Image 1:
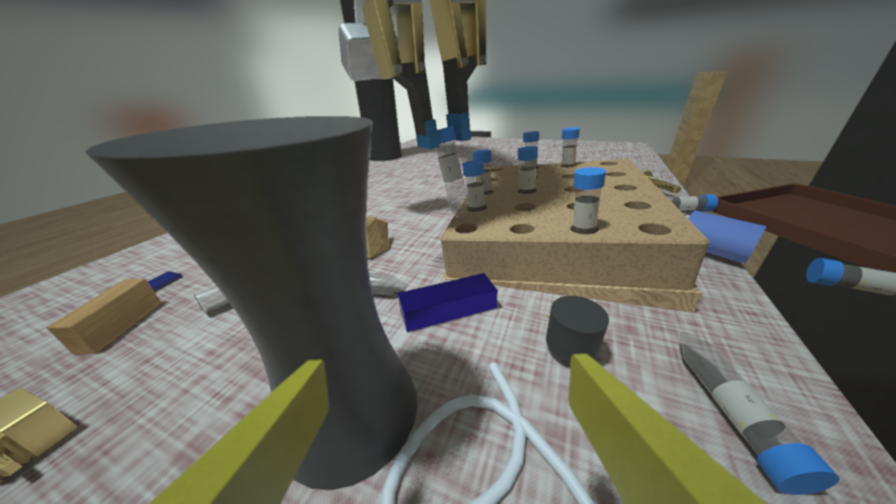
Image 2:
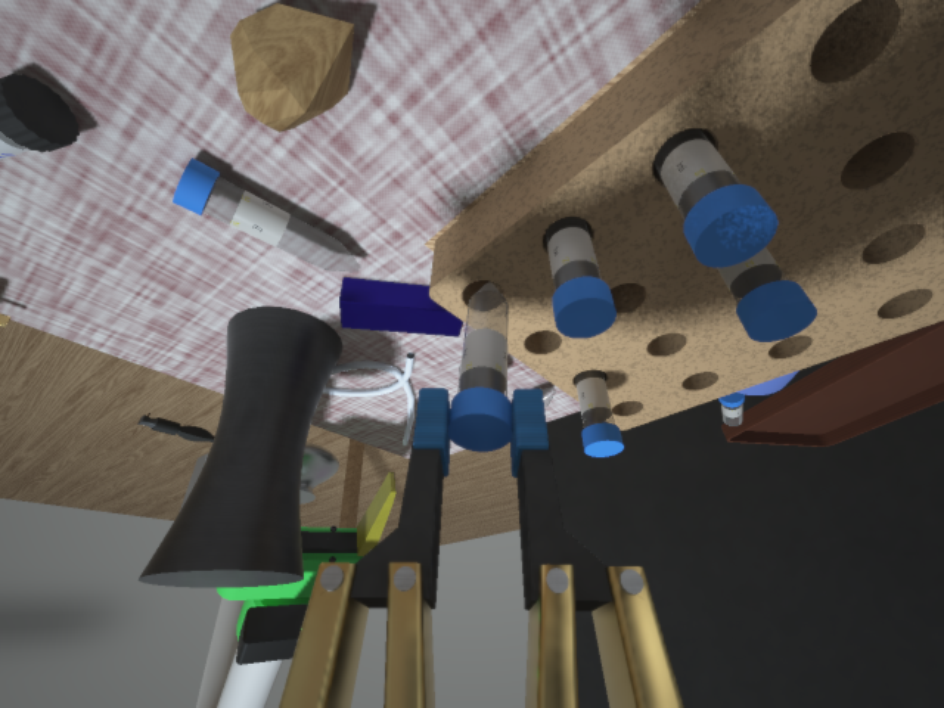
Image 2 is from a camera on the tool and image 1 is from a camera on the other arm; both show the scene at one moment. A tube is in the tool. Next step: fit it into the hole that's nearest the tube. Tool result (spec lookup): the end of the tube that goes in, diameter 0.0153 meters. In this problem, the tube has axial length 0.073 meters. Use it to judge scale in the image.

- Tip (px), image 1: [463, 222]
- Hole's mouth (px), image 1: [466, 228]
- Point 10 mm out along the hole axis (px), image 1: [465, 216]
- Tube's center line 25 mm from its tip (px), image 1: [456, 193]
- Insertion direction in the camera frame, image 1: [0.13, 0.87, 0.48]
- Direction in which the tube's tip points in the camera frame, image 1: [0.24, 0.89, 0.39]
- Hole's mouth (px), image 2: [483, 297]
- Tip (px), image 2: [489, 286]
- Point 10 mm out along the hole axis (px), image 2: [483, 314]
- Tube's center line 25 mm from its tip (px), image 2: [486, 325]
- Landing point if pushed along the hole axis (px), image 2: [489, 284]
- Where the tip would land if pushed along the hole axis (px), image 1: [463, 224]
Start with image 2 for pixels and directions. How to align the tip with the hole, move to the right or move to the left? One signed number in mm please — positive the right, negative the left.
-2.7
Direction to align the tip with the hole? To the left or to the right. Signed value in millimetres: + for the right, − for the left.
-2.7
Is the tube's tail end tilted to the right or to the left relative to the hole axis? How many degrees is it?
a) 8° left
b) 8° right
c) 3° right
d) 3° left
d
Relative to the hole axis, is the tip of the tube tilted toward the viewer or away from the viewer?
Away
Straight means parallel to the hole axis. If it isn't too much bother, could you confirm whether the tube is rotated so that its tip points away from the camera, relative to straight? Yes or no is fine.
Yes
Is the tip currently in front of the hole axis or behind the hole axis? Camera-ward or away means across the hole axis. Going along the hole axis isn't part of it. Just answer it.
In front
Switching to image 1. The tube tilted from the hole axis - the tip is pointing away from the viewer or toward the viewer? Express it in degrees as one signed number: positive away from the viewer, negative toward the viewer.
-5
